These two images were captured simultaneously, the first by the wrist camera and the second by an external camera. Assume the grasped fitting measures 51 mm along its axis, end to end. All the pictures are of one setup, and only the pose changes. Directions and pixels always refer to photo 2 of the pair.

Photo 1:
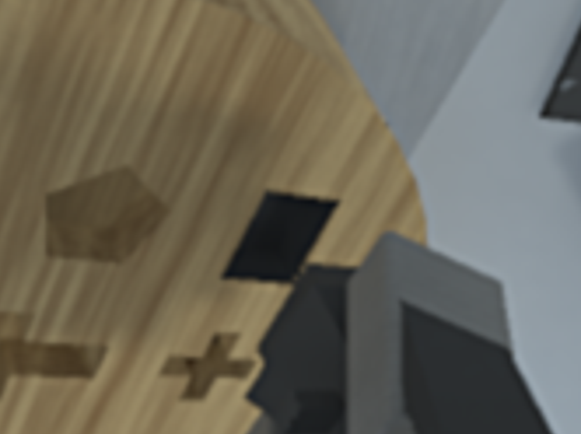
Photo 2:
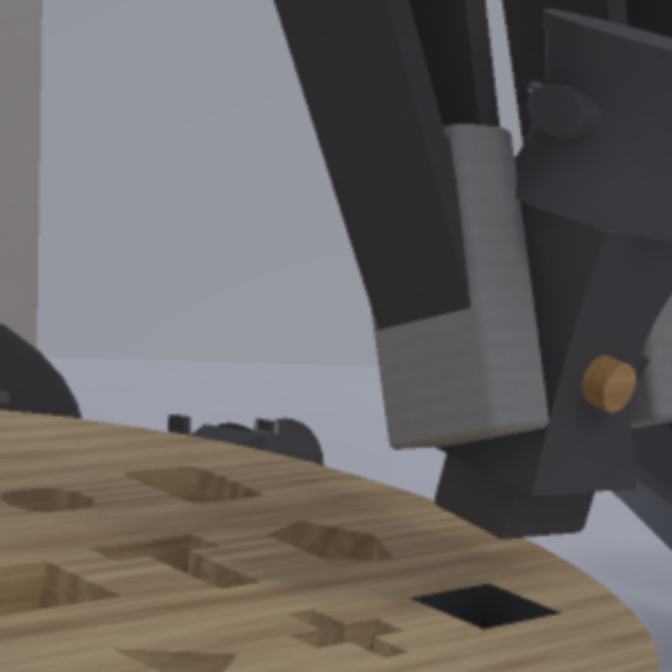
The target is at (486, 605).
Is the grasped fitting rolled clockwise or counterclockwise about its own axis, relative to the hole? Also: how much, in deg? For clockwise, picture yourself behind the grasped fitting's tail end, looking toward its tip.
3° clockwise
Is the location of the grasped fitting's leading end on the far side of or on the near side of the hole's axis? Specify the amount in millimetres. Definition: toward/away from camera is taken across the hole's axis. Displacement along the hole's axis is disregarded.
1.5 mm to the near side
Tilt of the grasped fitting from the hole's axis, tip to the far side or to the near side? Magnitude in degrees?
1° to the far side
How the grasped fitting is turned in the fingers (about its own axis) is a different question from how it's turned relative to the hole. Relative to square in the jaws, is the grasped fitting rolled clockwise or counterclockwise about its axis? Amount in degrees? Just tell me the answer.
0°
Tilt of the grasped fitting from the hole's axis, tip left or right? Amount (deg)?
4° left
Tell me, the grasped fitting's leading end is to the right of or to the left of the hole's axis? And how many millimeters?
0.5 mm right

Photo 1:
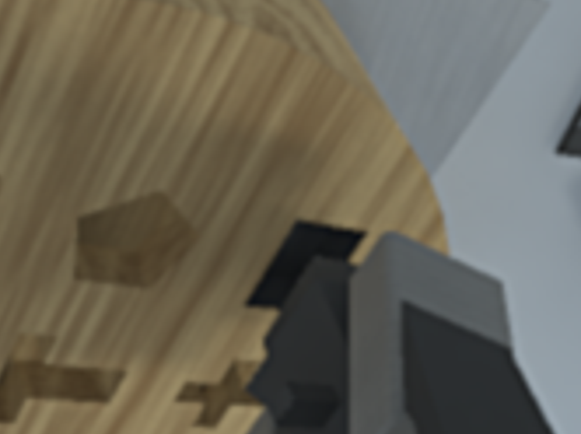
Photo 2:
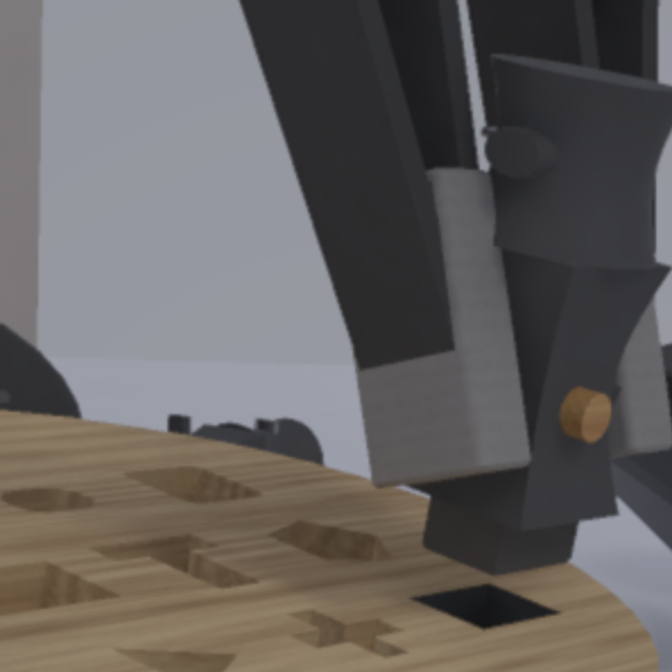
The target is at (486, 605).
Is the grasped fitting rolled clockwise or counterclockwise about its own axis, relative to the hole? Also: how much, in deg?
0°
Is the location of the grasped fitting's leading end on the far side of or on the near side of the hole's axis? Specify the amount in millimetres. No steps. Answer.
0.0 mm
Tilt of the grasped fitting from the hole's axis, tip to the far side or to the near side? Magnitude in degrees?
0°
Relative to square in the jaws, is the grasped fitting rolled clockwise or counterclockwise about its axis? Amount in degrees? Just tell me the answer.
0°
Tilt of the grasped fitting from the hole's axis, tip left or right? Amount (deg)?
0°
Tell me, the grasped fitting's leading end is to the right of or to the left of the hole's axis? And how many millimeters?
0.0 mm

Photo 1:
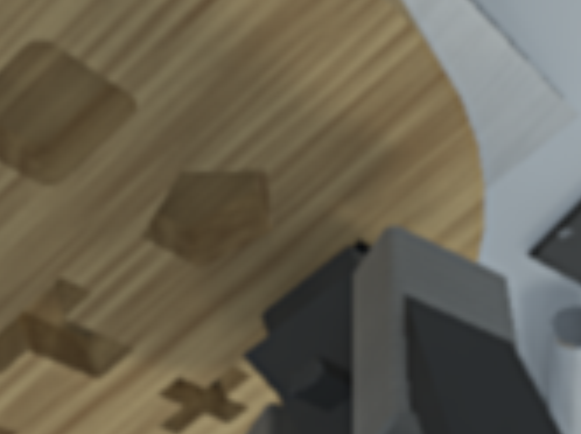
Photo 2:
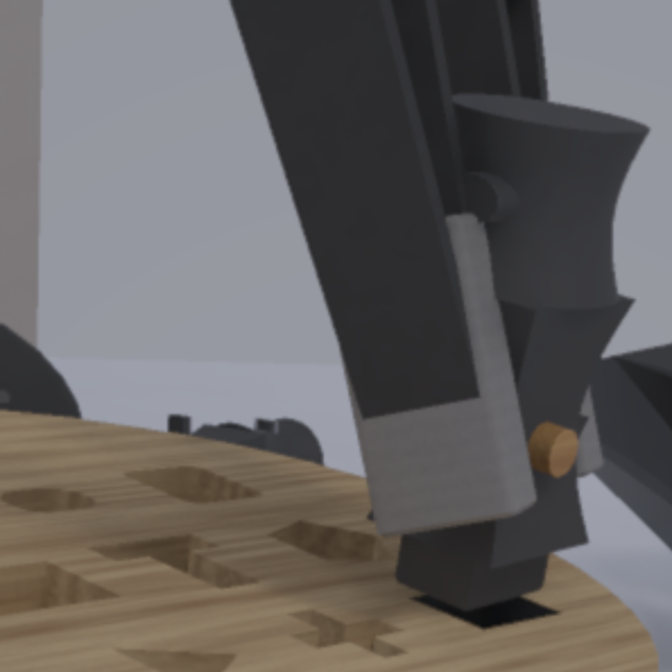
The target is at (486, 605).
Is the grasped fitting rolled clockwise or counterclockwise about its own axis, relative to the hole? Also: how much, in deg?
1° counterclockwise
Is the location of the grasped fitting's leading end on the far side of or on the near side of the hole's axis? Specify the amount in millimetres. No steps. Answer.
1.5 mm to the far side
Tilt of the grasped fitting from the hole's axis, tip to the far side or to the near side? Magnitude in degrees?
2° to the far side
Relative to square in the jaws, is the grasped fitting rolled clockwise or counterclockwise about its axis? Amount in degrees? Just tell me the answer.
20° clockwise
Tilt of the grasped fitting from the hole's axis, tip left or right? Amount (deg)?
1° right
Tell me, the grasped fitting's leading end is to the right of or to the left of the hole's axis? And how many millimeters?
2.3 mm left

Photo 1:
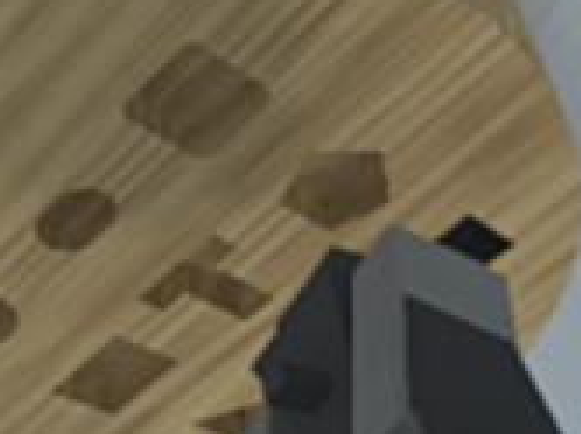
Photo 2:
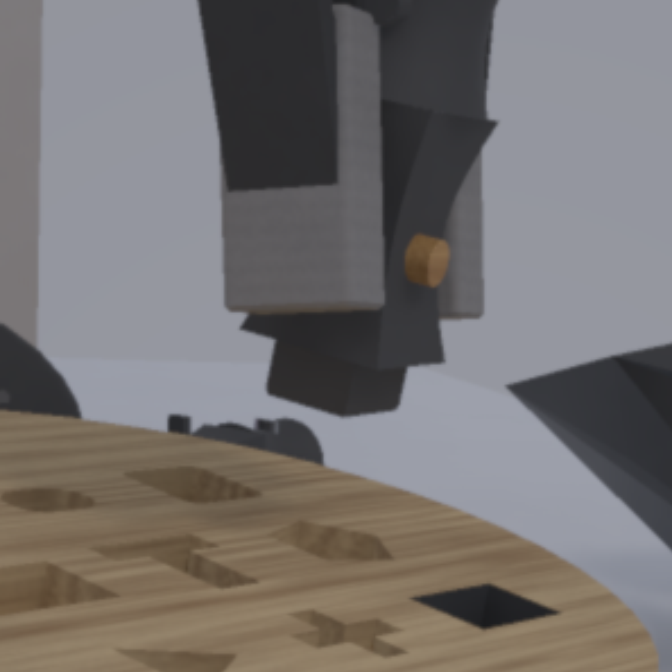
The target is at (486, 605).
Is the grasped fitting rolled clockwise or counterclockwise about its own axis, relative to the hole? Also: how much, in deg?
14° counterclockwise
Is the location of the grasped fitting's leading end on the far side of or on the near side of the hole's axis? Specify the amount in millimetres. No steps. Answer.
13.0 mm to the far side
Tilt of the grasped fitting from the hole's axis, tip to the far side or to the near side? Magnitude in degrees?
3° to the near side
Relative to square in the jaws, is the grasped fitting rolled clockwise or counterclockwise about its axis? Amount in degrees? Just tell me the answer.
0°
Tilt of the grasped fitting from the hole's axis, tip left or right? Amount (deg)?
2° left
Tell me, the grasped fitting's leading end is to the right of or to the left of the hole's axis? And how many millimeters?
21.0 mm left

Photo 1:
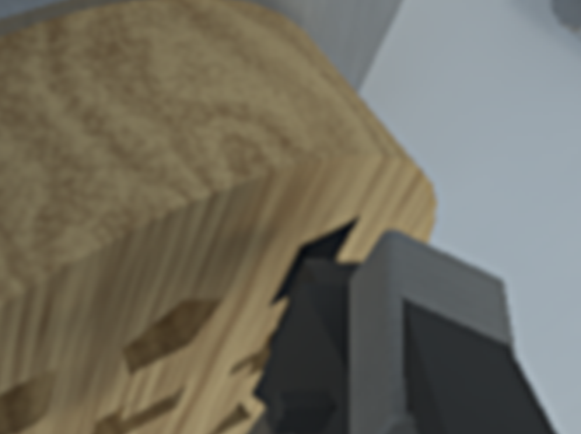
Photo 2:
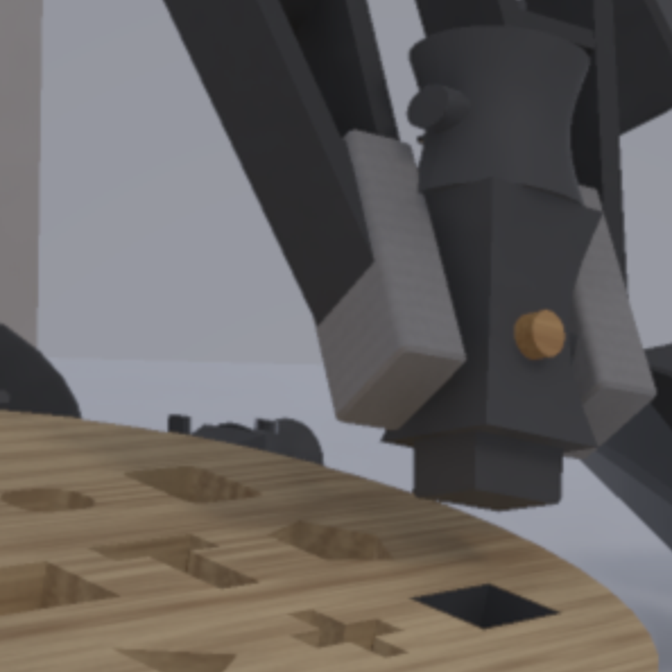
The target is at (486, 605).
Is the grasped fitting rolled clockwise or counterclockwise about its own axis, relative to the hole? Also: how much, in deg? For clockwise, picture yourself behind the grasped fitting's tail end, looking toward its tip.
10° clockwise
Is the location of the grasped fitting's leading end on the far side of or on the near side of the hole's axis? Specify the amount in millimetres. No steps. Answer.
12.6 mm to the far side
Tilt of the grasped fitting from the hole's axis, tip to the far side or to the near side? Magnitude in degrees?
23° to the near side
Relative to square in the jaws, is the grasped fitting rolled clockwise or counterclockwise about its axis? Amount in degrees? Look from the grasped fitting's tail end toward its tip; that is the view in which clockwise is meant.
8° counterclockwise
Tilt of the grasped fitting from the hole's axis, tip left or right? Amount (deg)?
10° right
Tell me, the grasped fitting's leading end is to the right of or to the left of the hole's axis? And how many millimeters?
2.2 mm left
